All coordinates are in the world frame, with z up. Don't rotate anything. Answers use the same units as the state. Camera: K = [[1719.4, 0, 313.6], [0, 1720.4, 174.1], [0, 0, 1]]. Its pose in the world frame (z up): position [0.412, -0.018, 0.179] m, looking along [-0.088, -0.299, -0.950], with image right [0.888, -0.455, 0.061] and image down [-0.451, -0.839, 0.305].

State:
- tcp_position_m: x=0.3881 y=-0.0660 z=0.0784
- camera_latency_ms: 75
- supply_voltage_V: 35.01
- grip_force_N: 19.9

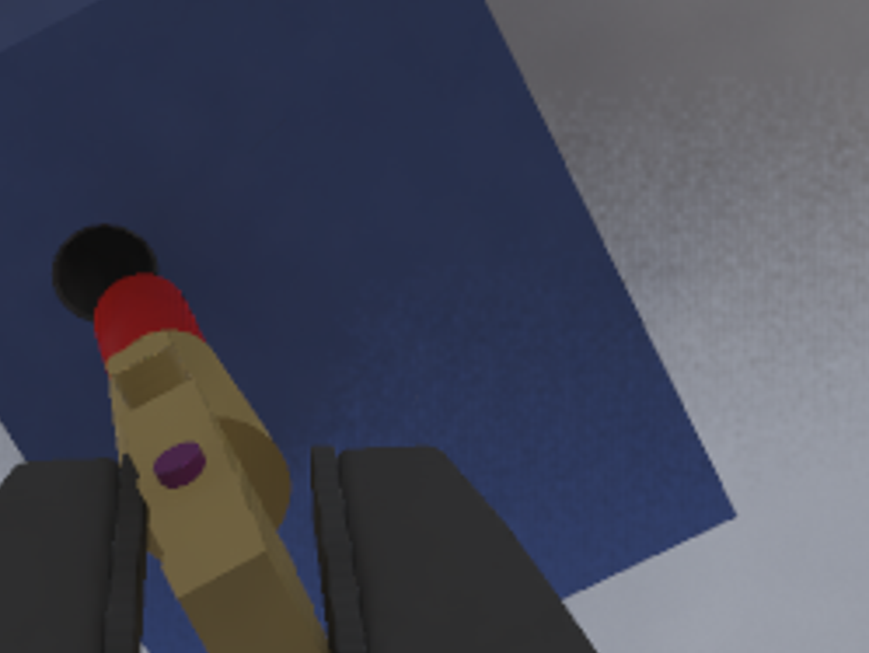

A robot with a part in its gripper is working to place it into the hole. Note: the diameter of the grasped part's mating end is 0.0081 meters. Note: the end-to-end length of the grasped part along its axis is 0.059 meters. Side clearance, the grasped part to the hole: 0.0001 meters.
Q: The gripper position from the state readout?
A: x=0.3881 y=-0.0660 z=0.0784
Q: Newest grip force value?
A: 19.9 N
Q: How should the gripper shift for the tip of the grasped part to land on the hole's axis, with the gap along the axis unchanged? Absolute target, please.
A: x=0.3866 y=-0.0622 z=0.0784
